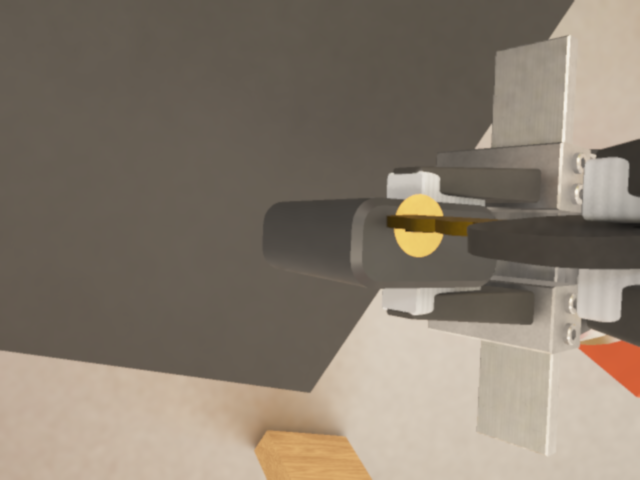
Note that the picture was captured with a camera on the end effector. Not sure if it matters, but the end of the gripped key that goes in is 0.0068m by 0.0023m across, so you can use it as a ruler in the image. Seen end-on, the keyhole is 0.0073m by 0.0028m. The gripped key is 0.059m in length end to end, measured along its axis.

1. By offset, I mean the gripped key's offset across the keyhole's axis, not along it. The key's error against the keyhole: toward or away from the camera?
Toward
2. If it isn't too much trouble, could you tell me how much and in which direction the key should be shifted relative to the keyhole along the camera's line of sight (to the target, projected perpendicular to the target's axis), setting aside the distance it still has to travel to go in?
7.3 mm away from the camera
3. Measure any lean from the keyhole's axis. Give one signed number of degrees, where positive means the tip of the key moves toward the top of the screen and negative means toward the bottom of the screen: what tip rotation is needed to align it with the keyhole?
-2
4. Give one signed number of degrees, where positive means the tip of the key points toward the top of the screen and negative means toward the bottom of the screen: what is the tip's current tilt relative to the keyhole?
2
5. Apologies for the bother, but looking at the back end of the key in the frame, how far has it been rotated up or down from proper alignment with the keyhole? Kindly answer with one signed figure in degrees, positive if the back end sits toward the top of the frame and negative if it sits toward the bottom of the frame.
-2°
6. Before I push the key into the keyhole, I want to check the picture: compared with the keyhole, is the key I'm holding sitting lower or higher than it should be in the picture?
higher
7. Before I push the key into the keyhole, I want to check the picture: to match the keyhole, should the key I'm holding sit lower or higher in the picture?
lower
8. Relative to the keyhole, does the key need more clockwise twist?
Yes.
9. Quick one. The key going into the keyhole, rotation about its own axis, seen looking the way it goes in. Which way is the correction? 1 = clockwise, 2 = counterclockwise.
1
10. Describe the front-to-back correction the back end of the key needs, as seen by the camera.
Leaning away from the camera
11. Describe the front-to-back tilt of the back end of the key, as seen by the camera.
Leaning toward the camera
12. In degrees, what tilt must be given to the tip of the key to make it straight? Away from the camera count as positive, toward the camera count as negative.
-3°
